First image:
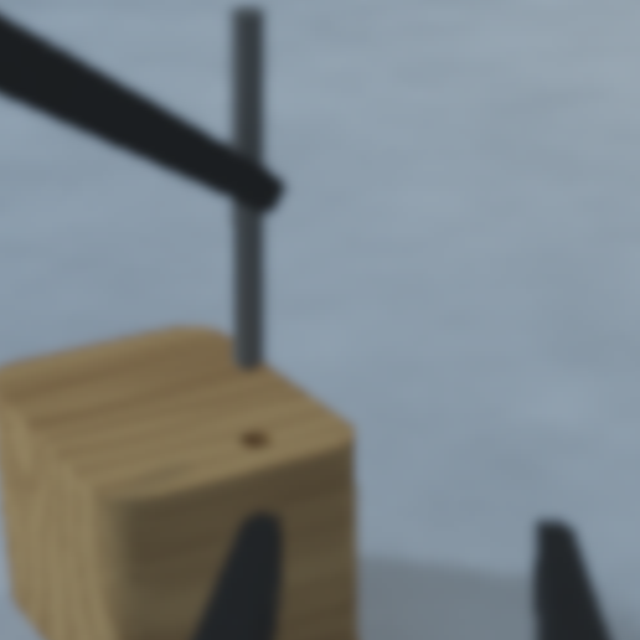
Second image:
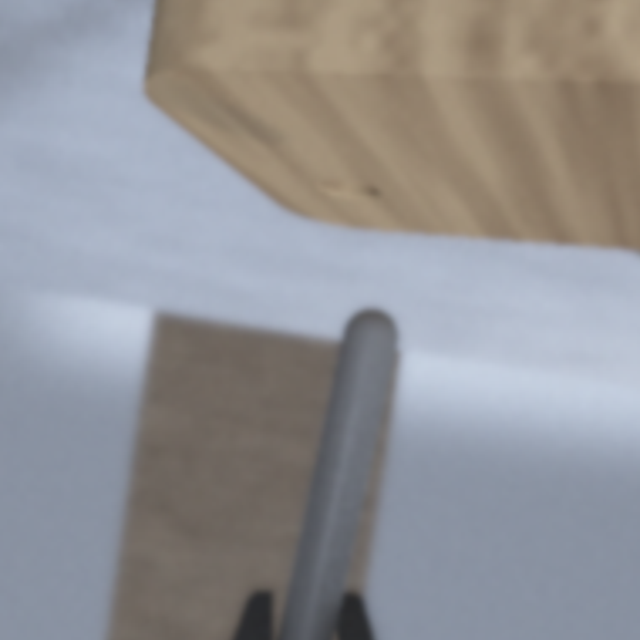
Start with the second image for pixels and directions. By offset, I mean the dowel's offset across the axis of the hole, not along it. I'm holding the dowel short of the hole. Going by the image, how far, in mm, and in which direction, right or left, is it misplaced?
4.2 mm, right
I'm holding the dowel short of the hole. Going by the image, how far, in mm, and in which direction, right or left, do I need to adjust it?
4.2 mm, left
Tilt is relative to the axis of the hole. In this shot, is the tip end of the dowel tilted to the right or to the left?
It's tilted to the right.
